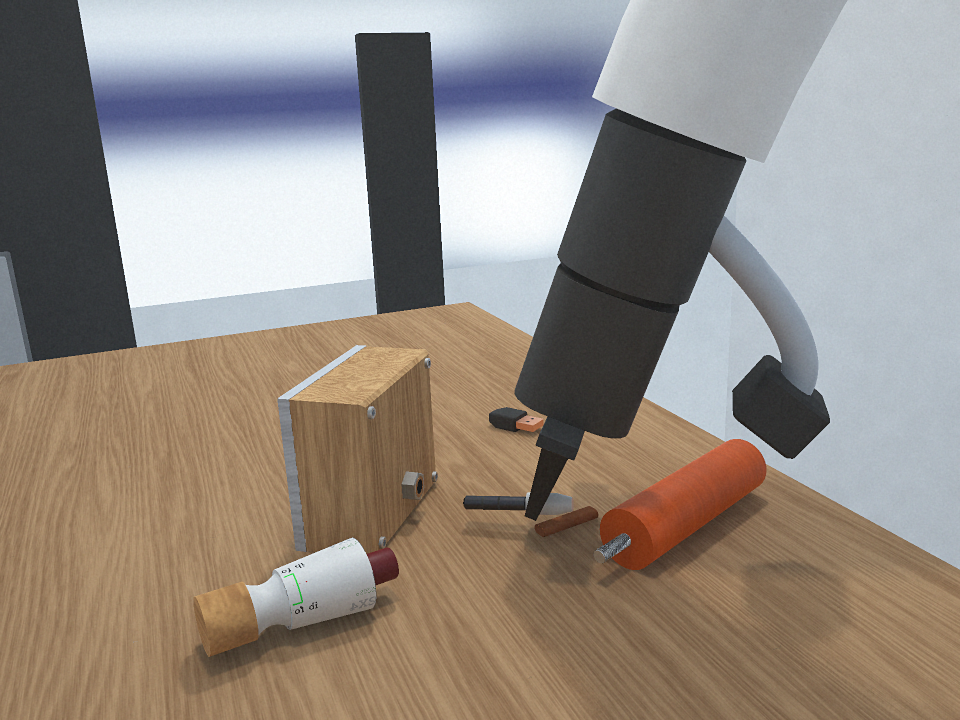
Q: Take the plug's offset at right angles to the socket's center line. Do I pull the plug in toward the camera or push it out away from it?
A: Pull it in toward the camera, 2 mm.

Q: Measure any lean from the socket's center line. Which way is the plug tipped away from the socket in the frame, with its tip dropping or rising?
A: dropping

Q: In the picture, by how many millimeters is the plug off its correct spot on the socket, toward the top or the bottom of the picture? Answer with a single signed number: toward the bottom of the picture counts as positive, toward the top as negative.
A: +5 mm

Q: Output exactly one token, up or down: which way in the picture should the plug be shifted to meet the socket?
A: up

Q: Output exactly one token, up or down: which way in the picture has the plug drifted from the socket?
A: down
